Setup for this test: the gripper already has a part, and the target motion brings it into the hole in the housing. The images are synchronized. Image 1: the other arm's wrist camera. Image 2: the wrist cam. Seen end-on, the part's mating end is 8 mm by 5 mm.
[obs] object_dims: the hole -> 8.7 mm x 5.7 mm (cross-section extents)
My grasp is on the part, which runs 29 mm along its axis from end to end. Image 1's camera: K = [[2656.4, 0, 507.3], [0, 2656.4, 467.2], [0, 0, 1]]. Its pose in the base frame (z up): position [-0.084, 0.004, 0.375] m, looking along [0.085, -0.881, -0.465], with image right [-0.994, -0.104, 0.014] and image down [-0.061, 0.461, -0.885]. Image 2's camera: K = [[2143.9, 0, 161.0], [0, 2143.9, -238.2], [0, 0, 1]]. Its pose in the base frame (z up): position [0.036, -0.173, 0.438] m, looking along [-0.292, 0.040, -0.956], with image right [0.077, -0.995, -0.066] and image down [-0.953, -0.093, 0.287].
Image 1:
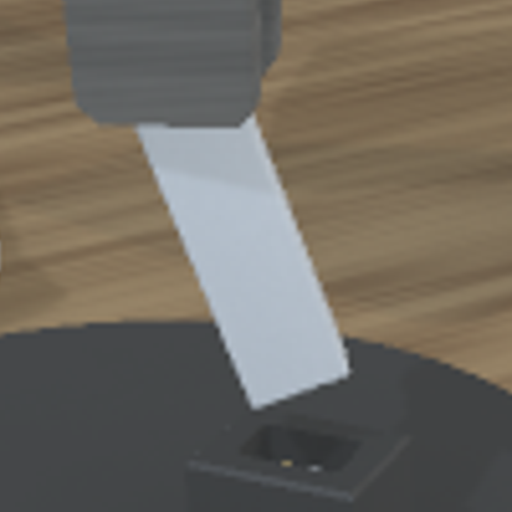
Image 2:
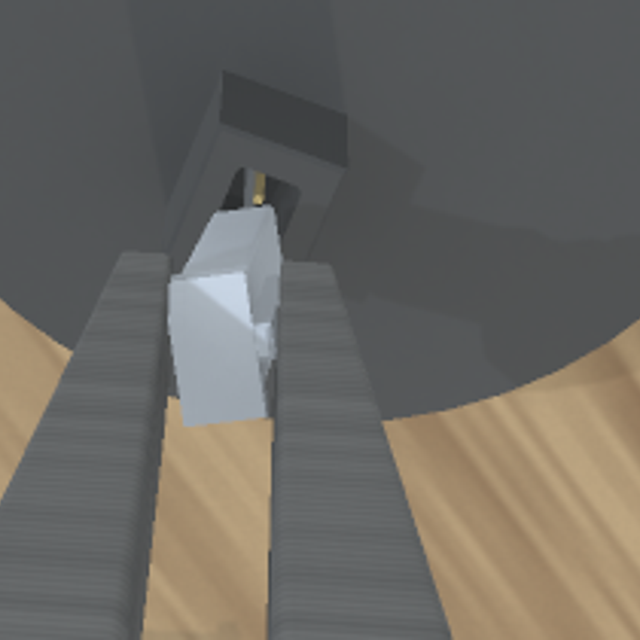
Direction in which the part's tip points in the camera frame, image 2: [0.12, 0.03, 0.99]
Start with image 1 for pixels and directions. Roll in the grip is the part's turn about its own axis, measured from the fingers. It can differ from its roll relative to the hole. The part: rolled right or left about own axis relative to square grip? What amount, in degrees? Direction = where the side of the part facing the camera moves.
12° right
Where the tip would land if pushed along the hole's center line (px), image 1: [301, 448]
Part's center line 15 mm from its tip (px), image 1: [231, 210]
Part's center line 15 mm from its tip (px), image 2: [233, 300]
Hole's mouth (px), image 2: [252, 221]
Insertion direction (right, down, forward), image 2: [0.07, -0.29, 0.96]
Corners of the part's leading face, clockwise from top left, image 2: [211, 212], [273, 204], [289, 305], [226, 313]
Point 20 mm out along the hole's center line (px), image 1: [294, 208]
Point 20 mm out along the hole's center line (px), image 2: [245, 356]
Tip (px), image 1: [299, 380]
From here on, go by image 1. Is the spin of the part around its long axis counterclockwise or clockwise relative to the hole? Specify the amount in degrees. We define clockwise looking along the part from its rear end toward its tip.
31° counterclockwise
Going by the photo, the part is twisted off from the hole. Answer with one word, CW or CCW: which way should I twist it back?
CW
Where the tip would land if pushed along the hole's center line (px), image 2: [252, 222]
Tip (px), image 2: [250, 258]
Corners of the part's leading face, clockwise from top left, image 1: [248, 383], [345, 348], [352, 376], [252, 412]
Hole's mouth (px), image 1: [300, 448]
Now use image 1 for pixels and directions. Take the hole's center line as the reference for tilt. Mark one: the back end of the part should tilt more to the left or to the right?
right
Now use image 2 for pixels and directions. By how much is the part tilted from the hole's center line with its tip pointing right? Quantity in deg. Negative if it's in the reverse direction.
+4
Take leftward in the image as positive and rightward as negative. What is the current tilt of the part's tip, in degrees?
-4°
